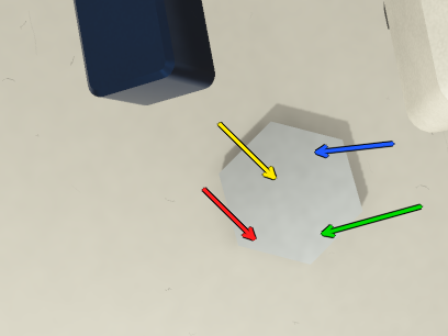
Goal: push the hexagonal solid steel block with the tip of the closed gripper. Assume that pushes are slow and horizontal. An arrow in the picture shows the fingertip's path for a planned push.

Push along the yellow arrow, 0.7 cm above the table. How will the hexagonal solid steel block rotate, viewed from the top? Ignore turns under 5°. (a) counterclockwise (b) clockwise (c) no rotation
c
